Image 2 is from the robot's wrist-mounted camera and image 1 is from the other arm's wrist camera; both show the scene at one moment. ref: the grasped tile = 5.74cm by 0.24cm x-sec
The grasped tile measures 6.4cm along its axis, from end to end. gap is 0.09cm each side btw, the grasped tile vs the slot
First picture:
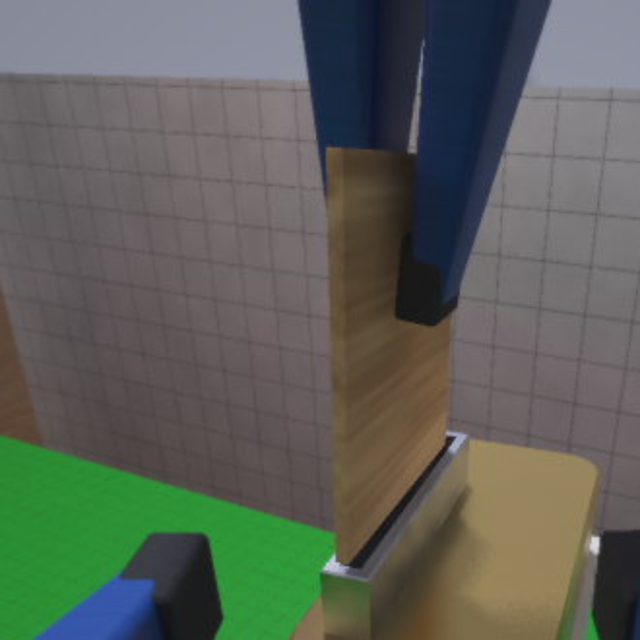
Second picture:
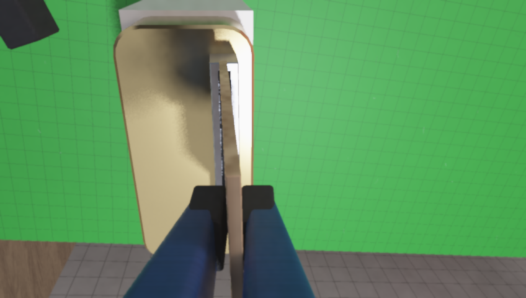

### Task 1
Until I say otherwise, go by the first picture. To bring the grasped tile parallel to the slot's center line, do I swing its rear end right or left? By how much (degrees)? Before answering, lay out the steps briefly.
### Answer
Leading end at (400, 493)
50 mm back along its center line: (405, 239)
If it were straight, that would be at (399, 241)
The difference has a component of 6.1 px right
At about 5.76 px/mm, that's 6.1 / 5.76 = 1.1 mm
Its rear end leans asin(1.1 / 50) = 1° that way, so its leading end points left
Answer: Left, 1 deg

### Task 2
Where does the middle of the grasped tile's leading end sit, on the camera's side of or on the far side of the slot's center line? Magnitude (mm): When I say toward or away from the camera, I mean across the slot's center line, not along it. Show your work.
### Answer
The first picture: leading end at (400, 493), slot at (408, 489)
The second picture: leading end at (226, 142), slot at (226, 153)
Let g be the gap along the axis, d the offset away from the first picture's camera, and s the offset to the right in the first picture
s ≈ -1.7 mm
In the first picture it looks -0.7 mm out along the axis: 0.87 g + 0.49 d = -0.7
In the second picture it looks -3.6 mm out along the axis: 0.45 g + 0.85 d + 0.28 s = -3.6
Solving: g = 1.8 mm, d = -4.6 mm
Answer: Camera's side, 4.6 mm

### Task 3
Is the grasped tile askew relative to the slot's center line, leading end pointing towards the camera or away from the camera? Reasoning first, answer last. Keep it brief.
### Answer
If it were straight, the grasped tile would be seen about 60° from end-on
It's seen about 63° from end-on
Its rear end leans 63 - 60 = 3° away from the camera, so its leading end points towards the camera
Answer: Towards

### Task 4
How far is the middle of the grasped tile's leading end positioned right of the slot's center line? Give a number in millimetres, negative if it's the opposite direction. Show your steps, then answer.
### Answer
Leading end at (400, 493), slot at (408, 489)
Gap along the axis ≈ 1.8 mm
Pushed straight in, it lands at (400, 500)
Its miss has a component of 8.1 px left
Scale that way ≈ 4.78 px/mm
Offset = 8.1 / 4.78 = 1.7 mm
Answer: -1.7

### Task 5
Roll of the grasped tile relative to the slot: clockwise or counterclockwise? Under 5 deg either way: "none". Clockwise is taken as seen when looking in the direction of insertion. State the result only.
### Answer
none
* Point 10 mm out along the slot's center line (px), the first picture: (408, 447)
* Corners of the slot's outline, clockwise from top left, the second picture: (217, 70), (231, 70), (234, 220), (223, 221)
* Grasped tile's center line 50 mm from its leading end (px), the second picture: (234, 248)
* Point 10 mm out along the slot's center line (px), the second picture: (227, 166)
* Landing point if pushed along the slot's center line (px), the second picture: (226, 140)

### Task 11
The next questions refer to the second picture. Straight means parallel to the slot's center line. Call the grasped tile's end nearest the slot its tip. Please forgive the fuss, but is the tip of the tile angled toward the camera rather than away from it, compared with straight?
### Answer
Yes
